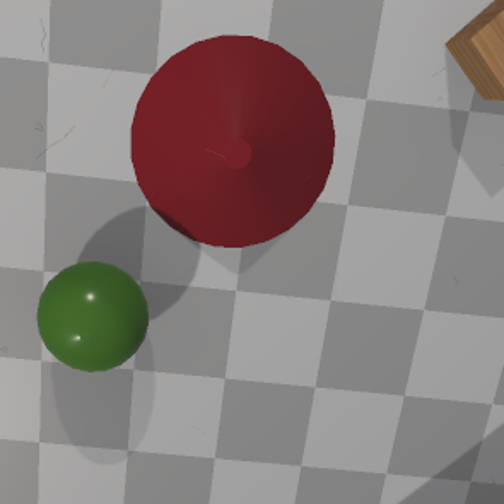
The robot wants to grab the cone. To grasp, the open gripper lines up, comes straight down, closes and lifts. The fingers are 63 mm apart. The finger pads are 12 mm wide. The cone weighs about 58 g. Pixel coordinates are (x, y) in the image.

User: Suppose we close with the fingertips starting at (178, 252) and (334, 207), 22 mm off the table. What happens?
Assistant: The fingers miss it, and close on air.
